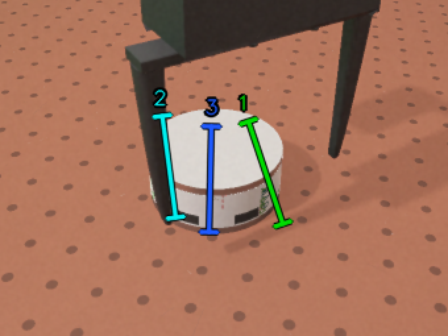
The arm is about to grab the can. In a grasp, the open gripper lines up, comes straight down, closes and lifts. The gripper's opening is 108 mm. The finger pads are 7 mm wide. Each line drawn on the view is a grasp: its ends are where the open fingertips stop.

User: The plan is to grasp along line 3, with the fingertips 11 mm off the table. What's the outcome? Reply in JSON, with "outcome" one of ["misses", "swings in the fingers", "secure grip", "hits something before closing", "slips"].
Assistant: {"outcome": "secure grip"}
